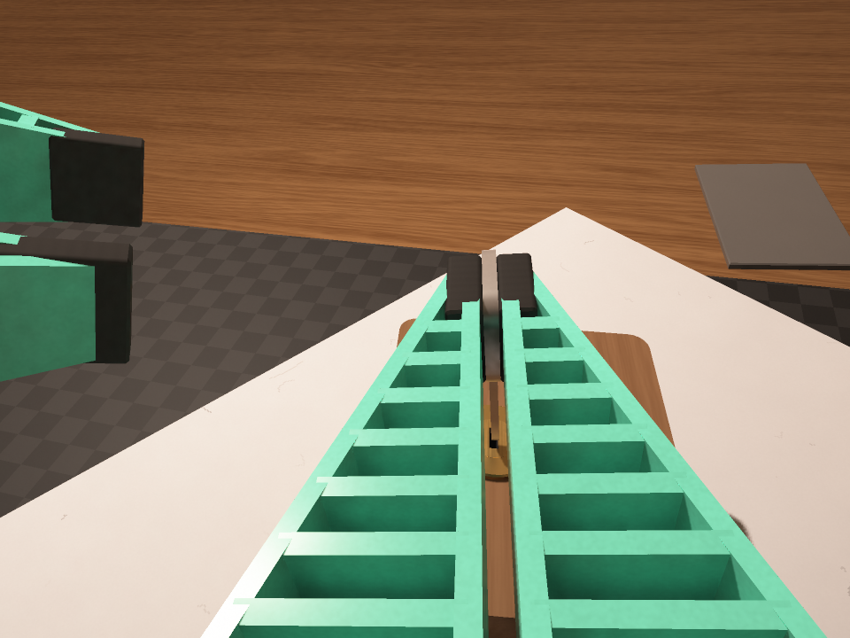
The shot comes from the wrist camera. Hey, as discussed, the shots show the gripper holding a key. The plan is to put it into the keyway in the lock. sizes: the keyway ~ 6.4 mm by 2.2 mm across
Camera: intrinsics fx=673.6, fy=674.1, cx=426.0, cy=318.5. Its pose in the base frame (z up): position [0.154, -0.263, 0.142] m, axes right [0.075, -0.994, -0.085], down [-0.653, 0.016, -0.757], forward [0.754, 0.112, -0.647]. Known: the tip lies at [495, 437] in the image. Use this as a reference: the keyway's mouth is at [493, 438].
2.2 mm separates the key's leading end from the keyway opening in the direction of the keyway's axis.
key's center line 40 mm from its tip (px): [490, 309]
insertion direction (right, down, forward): [-0.04, 0.75, 0.66]
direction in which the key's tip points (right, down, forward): [0.09, 0.76, 0.64]
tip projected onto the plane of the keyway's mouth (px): [494, 443]
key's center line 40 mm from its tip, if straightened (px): [515, 311]
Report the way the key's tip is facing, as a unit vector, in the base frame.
[-0.01, 0.00, -1.00]
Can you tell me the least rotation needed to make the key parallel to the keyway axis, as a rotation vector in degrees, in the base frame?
[7, 0, 0]
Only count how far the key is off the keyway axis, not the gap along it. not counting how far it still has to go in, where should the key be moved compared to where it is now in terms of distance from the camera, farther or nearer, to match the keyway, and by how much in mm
farther, 1.6 mm
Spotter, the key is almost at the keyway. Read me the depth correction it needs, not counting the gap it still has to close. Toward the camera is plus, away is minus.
-1.6 mm
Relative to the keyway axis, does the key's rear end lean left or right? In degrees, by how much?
left, 7°
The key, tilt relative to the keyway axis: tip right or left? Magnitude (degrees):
right, 7°
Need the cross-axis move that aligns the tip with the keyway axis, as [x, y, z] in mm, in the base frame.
[1.6, 0.2, 0.0]
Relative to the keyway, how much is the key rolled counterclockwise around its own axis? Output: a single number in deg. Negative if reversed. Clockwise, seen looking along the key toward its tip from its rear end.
1
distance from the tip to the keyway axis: 1.6 mm
